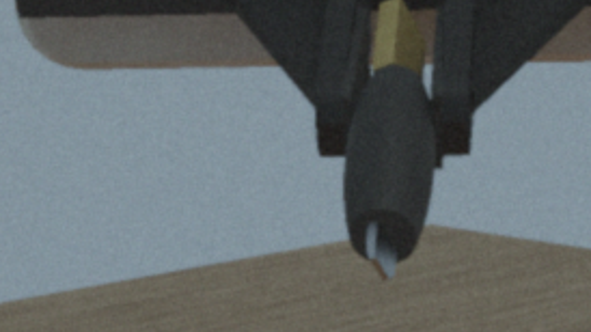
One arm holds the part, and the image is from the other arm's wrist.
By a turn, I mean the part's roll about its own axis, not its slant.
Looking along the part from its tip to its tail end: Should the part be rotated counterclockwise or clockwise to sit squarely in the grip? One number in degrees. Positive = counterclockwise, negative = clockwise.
-24
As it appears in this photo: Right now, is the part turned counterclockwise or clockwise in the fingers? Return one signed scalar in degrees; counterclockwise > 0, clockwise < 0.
24
